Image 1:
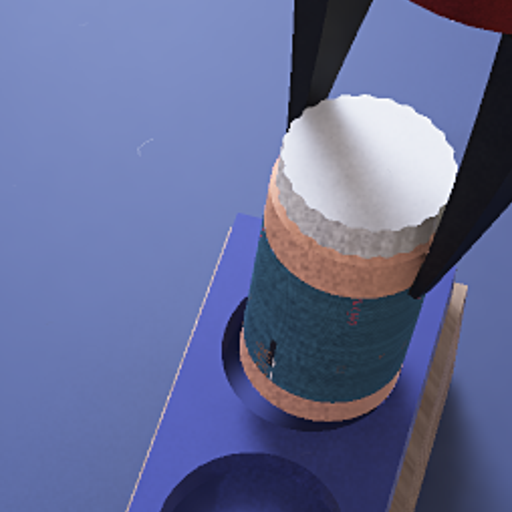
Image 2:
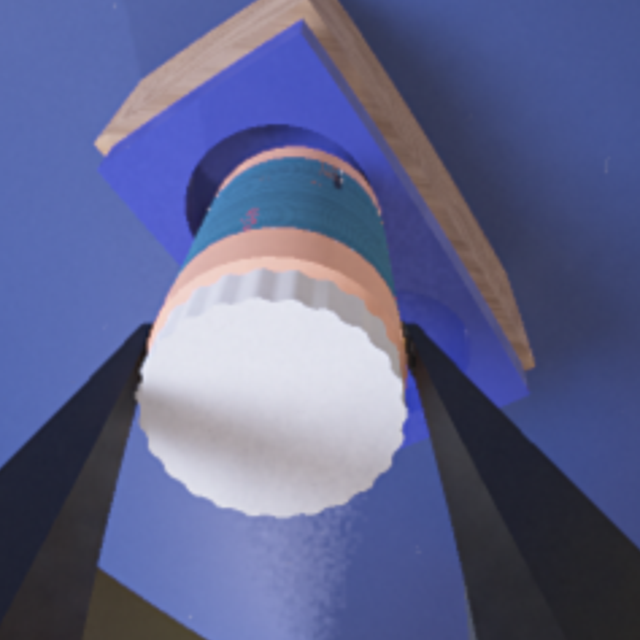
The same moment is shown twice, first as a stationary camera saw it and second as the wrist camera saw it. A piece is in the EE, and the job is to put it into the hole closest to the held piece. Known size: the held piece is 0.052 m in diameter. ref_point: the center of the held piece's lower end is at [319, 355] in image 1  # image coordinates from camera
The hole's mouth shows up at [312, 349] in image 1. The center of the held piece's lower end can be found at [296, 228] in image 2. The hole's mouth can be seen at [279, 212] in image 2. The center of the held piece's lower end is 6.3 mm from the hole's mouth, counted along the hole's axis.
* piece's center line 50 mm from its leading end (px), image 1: [343, 262]
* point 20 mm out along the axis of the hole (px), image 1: [313, 319]
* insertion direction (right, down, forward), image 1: [0.01, 0.48, 0.88]
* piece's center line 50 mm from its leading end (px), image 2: [286, 303]
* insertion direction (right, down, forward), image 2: [0.07, -0.59, 0.81]
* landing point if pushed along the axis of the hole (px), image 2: [297, 218]
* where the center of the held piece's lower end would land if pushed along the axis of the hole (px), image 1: [319, 364]
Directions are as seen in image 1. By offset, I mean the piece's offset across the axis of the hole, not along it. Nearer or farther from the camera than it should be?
nearer
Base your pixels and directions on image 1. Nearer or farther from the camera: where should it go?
farther
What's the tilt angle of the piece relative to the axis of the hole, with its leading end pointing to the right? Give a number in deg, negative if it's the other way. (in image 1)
-7
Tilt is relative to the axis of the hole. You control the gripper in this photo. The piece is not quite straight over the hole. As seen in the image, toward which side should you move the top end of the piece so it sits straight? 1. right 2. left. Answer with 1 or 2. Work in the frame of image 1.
2
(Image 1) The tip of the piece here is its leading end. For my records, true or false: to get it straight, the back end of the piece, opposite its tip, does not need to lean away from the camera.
True
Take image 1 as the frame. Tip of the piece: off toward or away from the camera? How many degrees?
Toward, 6°
